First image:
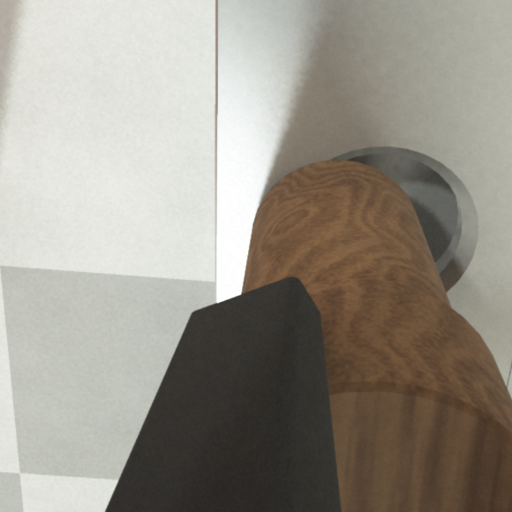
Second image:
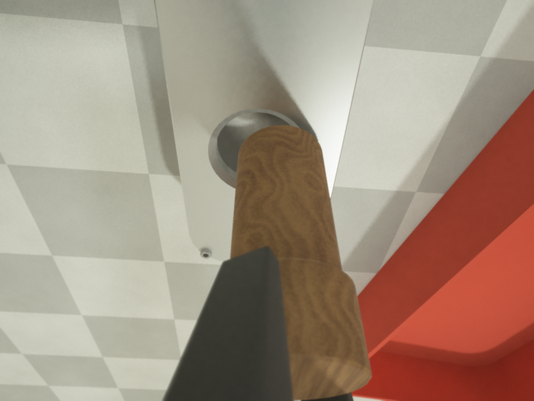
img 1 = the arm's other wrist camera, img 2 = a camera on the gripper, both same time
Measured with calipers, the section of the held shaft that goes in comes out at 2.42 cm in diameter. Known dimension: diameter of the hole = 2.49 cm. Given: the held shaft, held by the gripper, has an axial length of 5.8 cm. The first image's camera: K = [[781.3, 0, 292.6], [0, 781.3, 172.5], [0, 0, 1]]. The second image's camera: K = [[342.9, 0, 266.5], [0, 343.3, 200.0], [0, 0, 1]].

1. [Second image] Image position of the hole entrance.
(258,155)

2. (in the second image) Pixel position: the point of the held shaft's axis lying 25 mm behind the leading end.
(283,231)

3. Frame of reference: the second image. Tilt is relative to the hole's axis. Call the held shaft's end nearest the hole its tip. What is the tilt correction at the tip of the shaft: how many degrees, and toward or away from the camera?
8° away from the camera

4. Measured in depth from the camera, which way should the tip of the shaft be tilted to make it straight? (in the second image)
Away from the camera

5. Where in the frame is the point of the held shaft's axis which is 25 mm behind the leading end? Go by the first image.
(343,327)

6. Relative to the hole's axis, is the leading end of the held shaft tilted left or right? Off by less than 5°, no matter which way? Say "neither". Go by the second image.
neither

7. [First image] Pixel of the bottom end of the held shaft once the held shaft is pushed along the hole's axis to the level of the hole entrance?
(335,233)

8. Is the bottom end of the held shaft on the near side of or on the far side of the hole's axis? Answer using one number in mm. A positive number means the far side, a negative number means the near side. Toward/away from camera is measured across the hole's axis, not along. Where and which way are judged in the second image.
0

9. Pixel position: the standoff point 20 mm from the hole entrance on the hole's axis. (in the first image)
(393,320)

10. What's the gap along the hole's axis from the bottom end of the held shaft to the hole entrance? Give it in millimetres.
2 mm

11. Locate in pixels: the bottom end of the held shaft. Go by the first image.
(335,240)

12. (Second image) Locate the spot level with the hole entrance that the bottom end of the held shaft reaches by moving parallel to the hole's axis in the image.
(280,156)

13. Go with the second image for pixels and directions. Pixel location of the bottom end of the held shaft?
(280,160)

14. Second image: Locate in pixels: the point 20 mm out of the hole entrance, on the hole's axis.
(256,200)

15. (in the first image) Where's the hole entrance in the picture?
(378,236)

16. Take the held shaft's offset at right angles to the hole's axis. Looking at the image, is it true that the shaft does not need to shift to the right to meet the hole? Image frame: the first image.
No
